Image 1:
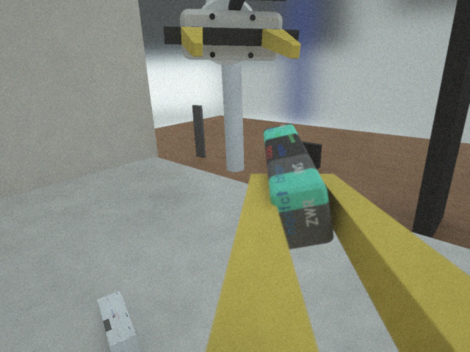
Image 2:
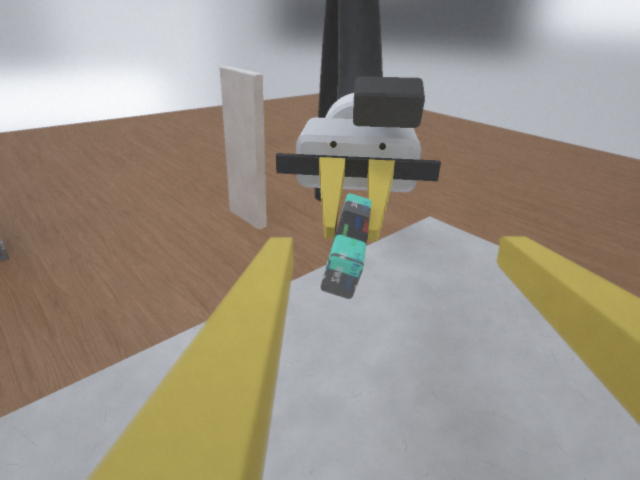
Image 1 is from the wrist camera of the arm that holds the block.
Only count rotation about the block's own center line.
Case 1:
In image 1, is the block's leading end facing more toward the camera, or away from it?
Away
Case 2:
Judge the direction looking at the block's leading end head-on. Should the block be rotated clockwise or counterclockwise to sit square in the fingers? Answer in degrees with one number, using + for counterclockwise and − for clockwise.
+13.7
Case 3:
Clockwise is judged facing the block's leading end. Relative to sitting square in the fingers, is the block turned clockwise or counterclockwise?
Clockwise
